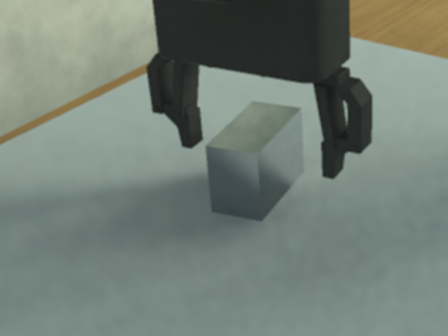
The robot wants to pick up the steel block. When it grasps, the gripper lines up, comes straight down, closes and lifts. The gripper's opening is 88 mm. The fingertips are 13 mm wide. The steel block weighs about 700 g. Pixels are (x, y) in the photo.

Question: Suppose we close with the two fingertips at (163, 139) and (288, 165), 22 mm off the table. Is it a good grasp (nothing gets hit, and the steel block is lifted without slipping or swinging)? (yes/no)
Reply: yes
